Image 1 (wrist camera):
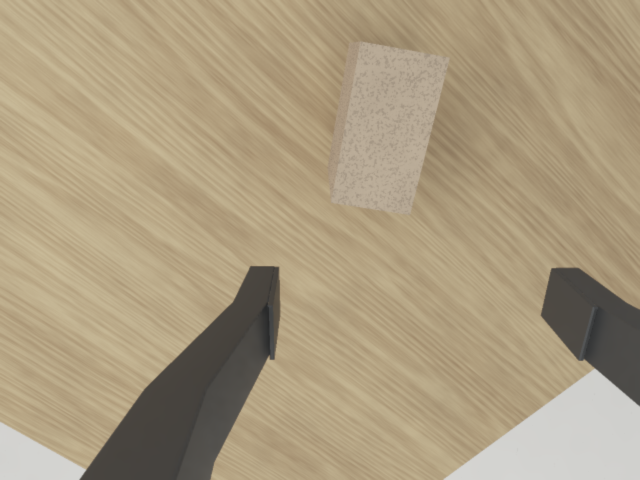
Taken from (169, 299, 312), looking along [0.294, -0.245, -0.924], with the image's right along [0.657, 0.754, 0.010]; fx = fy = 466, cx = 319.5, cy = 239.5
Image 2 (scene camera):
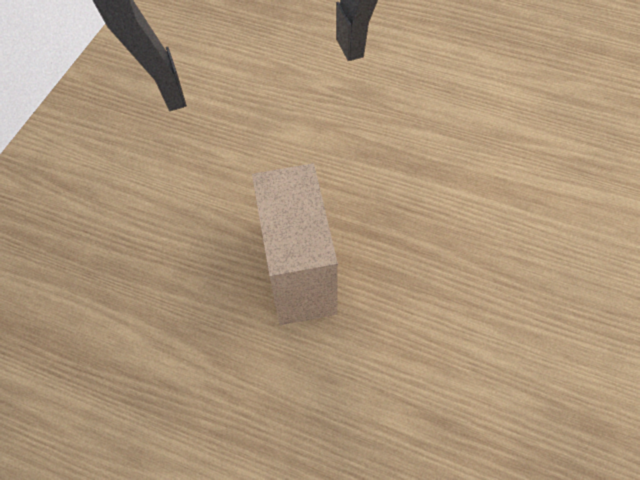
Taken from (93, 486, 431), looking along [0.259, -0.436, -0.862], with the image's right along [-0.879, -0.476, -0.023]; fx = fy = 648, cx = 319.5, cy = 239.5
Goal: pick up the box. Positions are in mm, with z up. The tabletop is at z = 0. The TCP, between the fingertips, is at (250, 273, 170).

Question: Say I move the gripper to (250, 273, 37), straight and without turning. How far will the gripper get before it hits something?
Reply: All the way

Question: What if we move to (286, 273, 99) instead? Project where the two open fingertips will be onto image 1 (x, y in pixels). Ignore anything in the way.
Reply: (337, 269) and (517, 270)

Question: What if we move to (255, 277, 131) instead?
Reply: (299, 249) and (516, 250)

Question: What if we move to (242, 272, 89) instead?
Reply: (278, 203) and (461, 205)

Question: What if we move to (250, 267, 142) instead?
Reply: (272, 267) and (499, 268)
